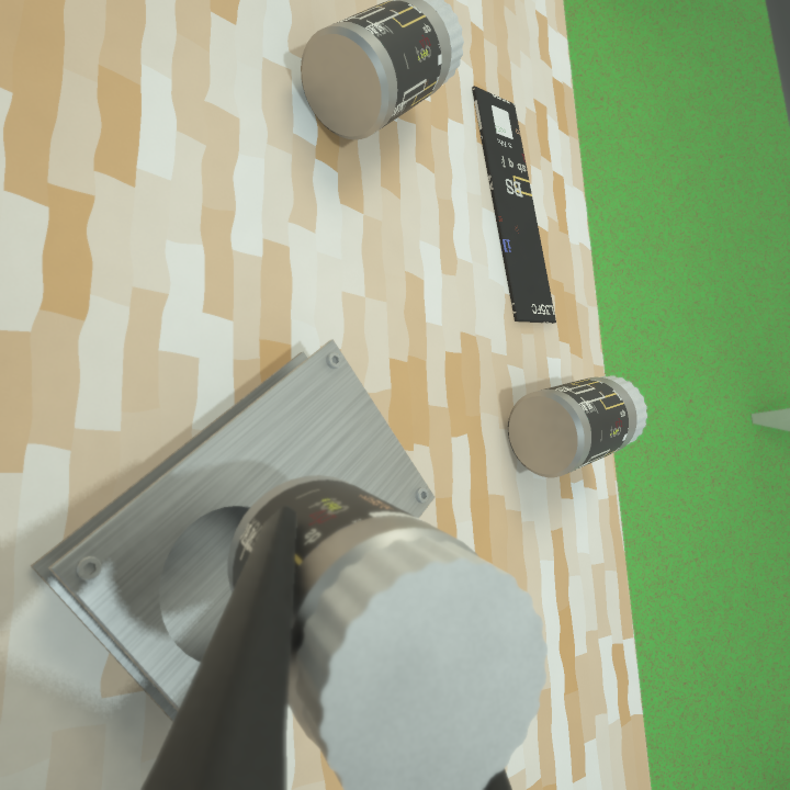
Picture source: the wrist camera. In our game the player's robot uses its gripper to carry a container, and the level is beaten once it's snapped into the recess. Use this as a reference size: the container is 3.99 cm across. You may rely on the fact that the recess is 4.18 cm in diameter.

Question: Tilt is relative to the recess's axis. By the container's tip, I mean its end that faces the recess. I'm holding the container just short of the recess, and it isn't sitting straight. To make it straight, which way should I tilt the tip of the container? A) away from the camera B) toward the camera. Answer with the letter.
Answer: B
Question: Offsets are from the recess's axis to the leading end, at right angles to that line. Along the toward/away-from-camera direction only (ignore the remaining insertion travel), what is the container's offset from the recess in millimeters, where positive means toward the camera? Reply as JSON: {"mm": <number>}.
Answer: {"mm": -3.4}
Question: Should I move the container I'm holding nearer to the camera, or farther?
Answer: I should move it nearer.
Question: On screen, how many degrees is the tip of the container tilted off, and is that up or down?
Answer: 17°, up
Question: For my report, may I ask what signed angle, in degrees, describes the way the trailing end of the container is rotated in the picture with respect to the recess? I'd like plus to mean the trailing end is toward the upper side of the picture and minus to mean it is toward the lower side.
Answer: -17°
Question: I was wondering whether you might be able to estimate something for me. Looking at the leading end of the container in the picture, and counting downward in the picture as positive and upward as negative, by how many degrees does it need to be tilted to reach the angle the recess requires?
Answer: +17°
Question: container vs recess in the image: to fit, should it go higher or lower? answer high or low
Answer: low
